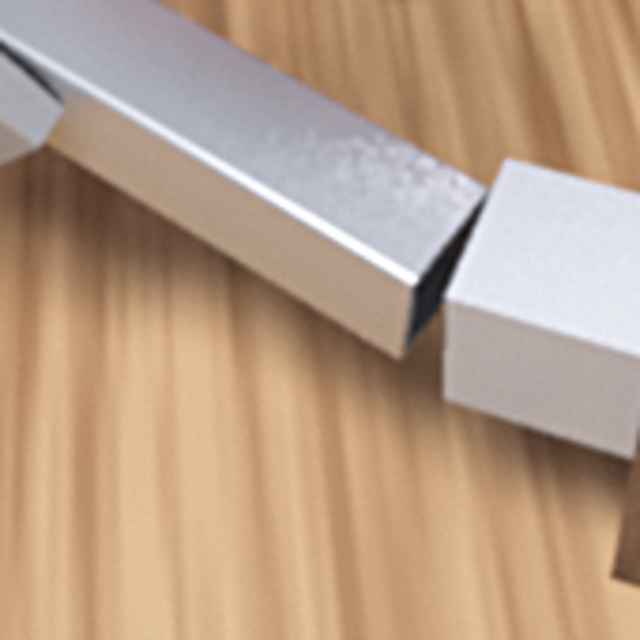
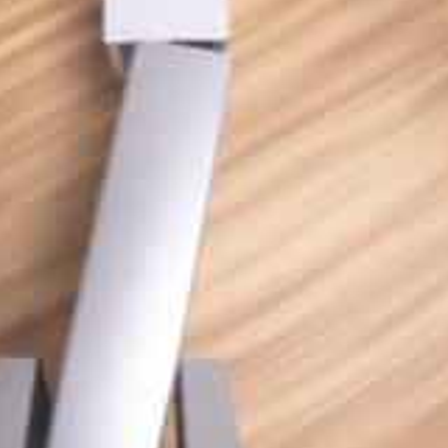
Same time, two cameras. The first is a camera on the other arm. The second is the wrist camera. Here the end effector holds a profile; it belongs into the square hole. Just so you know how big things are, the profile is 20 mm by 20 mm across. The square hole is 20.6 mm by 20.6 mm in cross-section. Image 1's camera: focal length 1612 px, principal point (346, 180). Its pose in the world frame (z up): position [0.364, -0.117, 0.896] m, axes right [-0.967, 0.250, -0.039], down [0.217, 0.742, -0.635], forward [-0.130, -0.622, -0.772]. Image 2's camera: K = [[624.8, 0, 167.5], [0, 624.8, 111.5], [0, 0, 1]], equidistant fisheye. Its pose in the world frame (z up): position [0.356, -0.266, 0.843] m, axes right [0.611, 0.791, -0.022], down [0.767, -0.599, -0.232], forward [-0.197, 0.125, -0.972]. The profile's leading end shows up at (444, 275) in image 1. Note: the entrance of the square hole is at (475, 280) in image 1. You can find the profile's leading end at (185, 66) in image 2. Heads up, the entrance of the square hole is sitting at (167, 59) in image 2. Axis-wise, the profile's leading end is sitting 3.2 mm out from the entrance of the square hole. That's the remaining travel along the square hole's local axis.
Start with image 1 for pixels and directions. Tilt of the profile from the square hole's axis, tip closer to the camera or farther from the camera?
closer
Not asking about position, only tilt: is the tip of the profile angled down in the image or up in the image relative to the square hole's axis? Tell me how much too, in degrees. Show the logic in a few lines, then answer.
Tip at (444, 275)
50 mm back along its center line: (155, 104)
If it were straight, that would be at (118, 178)
The difference has a component of 81.2 px up in the image
At about 6.88 px/mm, that's 81.2 / 6.88 = 11.8 mm
Its back end leans asin(11.8 / 50) = 14° that way, so its tip points down in the image
=> 14° down
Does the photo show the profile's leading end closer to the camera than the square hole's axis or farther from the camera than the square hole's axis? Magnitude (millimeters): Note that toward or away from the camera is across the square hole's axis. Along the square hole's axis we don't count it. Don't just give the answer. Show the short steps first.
Image 1: tip at (444, 275), square hole at (475, 280)
Image 2: tip at (185, 66), square hole at (167, 59)
Let g be the gap along the axis, d the offset away from image 1's camera, and s the offset downward in image 1
s ≈ 0.6 mm
In image 1 it looks 4.2 mm out along the axis: 0.98 g - 0.17 d = 4.2
In image 2 it looks 3.7 mm across the axis (right is positive): -0.56 d + 0.83 s = 3.7
Solving: g = 3.3 mm, d = -5.7 mm
=> 5.7 mm closer
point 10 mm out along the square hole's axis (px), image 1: (407, 260)
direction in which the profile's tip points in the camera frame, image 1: [0.82, 0.48, -0.30]
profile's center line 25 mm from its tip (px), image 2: (161, 181)
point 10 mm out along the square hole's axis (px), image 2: (168, 103)
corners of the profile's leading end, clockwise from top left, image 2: (135, 37), (236, 55), (228, 92), (141, 76)
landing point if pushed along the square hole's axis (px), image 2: (184, 52)
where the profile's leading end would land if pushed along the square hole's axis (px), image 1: (467, 281)
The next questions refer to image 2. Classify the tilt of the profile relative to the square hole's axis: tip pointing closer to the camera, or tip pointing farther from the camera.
farther
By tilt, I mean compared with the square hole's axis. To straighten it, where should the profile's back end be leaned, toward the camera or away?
It should be leaned away from the camera.
